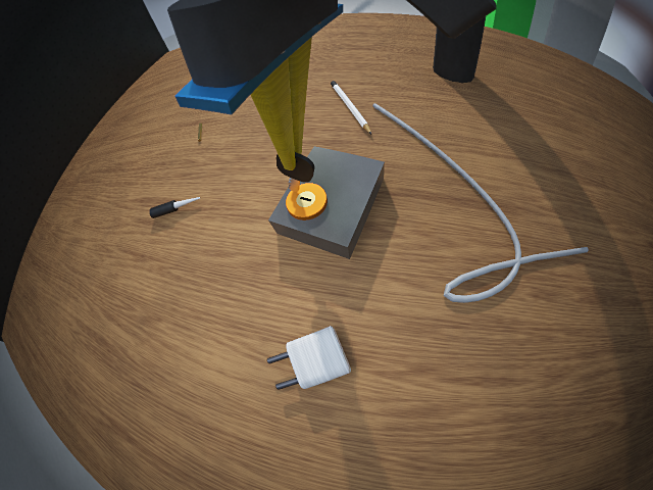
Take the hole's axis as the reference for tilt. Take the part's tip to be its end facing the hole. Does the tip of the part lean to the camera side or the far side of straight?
It leans to the far side, by 12°.

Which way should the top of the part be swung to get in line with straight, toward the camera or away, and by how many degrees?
Away from the camera, 12°

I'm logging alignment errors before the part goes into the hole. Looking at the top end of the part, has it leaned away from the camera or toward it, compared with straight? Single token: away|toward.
toward

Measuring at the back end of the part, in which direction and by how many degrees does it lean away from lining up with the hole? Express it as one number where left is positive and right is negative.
-13°

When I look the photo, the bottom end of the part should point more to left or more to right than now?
right

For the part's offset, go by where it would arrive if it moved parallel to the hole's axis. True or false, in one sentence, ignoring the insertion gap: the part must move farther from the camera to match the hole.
False, it must not move farther from the camera.

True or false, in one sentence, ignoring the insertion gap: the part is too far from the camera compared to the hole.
True, it is too far from the camera.

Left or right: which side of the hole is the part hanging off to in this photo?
left
